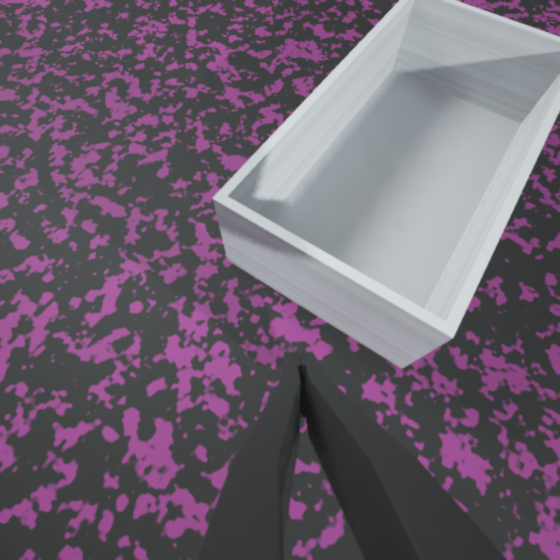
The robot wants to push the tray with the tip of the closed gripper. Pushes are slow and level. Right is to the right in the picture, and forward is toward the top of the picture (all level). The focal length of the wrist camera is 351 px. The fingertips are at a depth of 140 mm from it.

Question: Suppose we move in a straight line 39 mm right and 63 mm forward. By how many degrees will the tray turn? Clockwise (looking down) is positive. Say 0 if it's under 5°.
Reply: 0

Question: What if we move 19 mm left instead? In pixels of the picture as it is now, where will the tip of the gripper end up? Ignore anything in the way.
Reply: [250, 376]

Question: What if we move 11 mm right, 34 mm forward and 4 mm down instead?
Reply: [320, 301]

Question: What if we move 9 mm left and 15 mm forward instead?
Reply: [277, 338]

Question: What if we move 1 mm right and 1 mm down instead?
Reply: [300, 376]

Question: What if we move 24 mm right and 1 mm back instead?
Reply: [358, 378]

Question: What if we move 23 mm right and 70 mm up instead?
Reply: [423, 318]

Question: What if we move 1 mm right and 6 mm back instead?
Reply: [301, 392]
